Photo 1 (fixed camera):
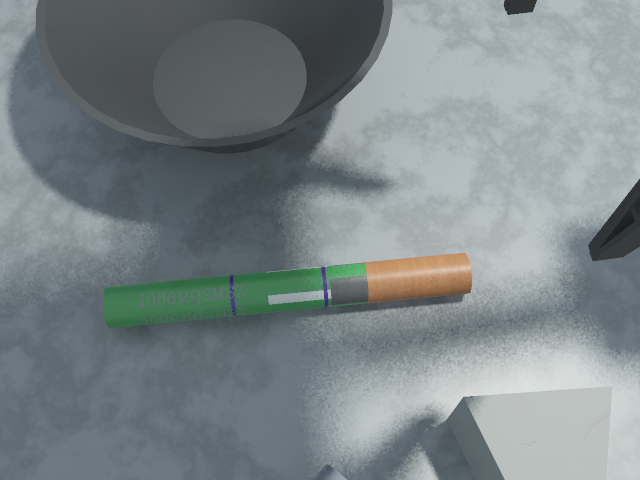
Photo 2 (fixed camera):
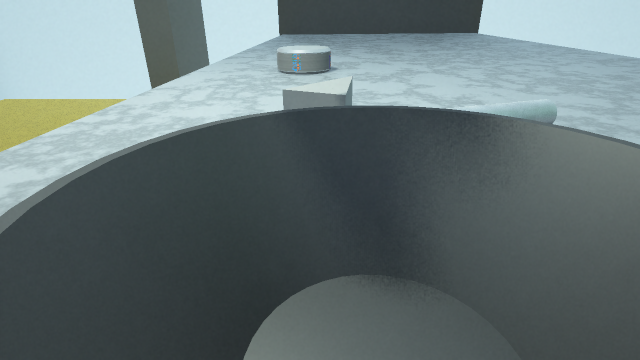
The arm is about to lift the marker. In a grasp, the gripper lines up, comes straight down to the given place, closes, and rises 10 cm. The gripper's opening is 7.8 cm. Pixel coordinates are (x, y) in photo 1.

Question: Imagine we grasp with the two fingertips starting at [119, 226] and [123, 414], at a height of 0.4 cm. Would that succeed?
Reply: Yes.
